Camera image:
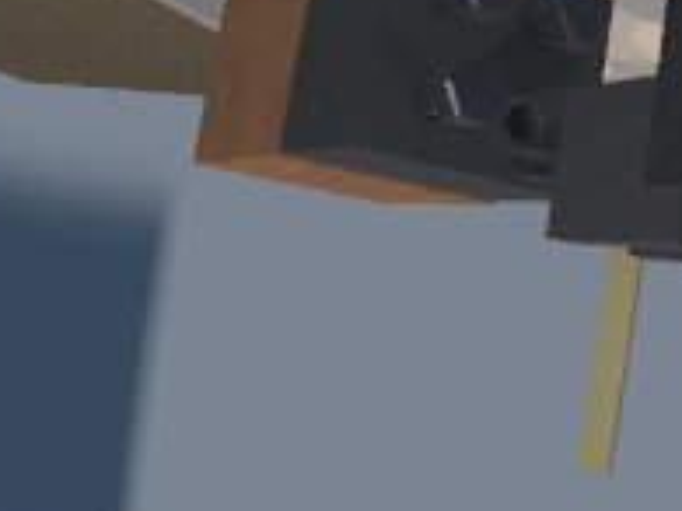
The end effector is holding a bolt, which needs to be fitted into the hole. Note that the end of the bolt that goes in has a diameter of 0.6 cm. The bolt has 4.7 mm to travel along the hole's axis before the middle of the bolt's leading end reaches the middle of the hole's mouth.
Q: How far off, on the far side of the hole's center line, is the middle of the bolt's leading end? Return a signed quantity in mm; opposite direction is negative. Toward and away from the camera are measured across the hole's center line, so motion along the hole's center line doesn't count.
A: -4.7

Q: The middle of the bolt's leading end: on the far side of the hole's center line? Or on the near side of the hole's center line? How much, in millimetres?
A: 4.7 mm to the near side

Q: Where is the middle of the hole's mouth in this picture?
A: (524, 121)

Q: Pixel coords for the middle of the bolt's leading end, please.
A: (520, 158)

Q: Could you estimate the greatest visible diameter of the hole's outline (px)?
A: 40

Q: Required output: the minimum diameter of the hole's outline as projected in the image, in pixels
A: 32

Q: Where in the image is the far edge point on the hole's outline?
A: (540, 120)

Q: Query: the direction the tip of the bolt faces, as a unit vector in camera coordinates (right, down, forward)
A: [-0.58, -0.13, 0.80]

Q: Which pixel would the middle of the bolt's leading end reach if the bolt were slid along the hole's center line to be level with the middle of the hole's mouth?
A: (502, 159)
